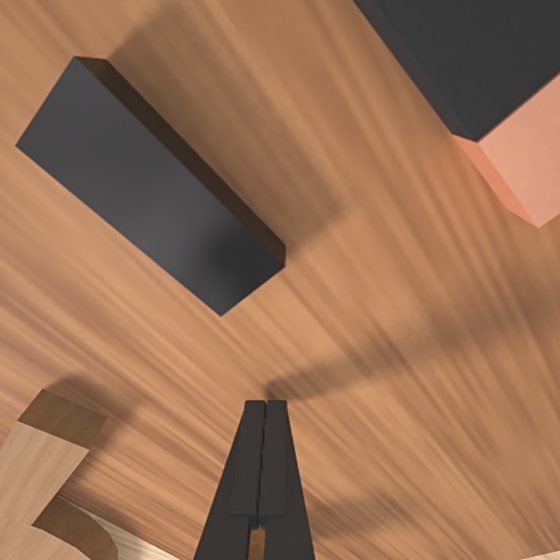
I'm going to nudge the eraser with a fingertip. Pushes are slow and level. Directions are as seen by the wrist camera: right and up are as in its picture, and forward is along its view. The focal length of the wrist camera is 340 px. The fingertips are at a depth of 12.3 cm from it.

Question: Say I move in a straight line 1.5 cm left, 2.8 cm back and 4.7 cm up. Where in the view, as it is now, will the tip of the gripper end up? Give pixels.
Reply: (209, 277)

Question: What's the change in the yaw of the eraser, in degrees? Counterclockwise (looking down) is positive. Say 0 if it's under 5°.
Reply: 0

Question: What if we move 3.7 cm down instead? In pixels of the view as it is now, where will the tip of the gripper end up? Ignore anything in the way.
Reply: (266, 510)

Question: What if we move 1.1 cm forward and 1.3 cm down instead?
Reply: (267, 431)

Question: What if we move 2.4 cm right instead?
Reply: (333, 408)

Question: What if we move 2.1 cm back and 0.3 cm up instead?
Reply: (263, 424)
